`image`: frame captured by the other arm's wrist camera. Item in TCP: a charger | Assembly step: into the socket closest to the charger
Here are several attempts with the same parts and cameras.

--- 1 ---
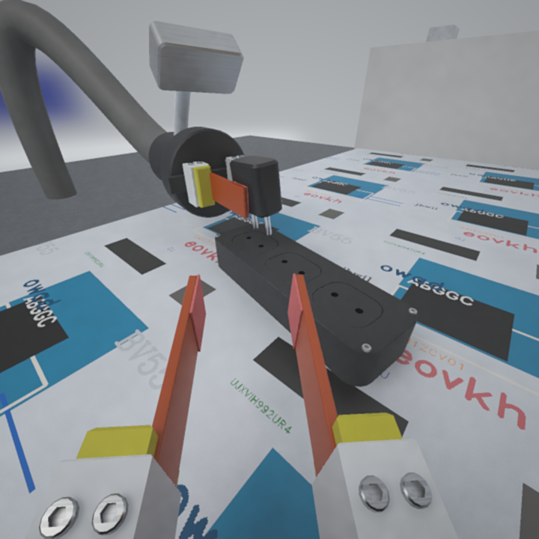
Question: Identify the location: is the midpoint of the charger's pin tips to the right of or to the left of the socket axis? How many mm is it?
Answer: 6.5 mm right
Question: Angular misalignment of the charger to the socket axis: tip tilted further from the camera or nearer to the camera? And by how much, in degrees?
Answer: 1° nearer
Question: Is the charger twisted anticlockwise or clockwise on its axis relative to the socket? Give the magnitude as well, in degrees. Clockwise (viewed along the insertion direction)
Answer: 0°
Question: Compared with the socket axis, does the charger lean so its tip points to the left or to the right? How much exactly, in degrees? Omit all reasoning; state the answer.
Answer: 6° right
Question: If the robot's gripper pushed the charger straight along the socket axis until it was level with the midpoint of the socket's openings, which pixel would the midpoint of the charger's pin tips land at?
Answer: (262, 242)
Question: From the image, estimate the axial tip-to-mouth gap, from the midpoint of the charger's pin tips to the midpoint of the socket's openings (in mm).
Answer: 10.8

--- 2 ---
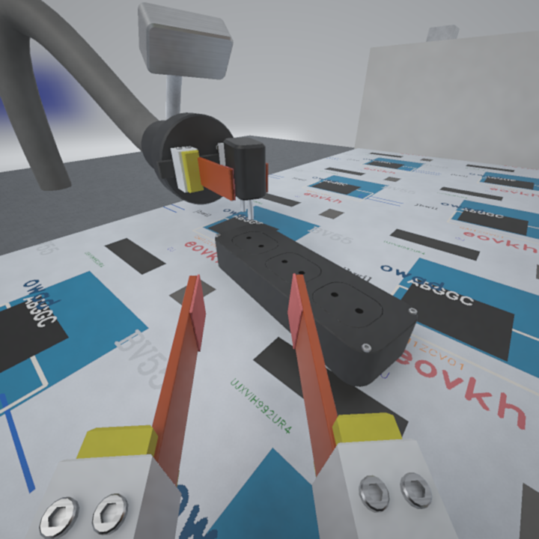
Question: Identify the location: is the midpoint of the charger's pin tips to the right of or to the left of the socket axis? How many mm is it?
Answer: 5.5 mm left
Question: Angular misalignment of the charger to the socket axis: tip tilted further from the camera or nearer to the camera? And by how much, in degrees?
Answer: 0°
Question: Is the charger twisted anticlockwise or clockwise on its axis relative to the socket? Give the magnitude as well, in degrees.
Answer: 14° clockwise
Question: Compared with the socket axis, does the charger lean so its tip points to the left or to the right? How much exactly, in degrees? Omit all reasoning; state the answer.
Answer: 0°
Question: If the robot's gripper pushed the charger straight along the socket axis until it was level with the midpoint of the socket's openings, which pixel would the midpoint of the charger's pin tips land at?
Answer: (248, 238)
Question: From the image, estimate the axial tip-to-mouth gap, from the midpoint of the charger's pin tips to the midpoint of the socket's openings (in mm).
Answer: 21.8

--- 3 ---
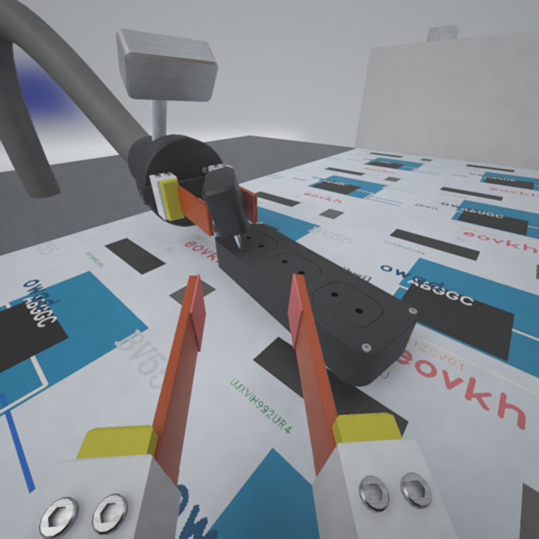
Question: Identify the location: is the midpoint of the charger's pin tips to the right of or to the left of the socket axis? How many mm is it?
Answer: 11.4 mm left
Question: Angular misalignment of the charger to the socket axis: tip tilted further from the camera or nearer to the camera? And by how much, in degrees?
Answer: 8° further
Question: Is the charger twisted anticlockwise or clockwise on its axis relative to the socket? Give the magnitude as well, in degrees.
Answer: 31° clockwise
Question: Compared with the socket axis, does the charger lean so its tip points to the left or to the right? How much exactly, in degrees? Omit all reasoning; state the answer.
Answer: 13° right
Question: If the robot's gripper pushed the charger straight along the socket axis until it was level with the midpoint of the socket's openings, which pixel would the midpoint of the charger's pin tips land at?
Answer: (241, 245)
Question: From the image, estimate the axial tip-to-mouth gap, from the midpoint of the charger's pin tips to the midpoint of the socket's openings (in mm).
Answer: 3.5

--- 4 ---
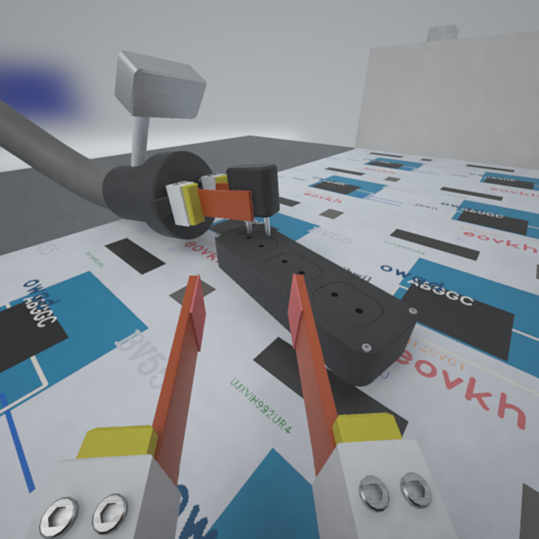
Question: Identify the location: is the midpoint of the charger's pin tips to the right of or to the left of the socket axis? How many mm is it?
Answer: 3.5 mm right
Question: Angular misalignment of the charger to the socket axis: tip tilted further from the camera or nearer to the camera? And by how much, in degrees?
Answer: 6° nearer
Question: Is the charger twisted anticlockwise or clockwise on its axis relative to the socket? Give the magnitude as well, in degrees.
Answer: 24° anticlockwise
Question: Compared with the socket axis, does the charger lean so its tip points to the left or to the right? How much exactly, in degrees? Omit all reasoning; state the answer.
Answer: 4° right
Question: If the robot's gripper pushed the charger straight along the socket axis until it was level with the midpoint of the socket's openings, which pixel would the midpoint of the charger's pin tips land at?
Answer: (258, 238)
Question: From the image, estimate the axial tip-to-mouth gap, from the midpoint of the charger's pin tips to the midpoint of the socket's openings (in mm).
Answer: 4.1
